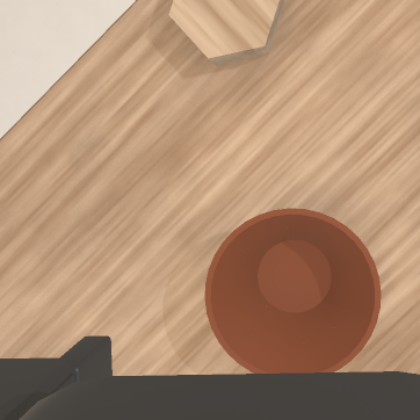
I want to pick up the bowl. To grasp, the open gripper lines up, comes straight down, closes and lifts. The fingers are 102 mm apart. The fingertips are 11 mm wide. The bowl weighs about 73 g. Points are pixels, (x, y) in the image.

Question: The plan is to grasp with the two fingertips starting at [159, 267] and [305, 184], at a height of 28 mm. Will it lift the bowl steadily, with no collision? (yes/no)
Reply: no
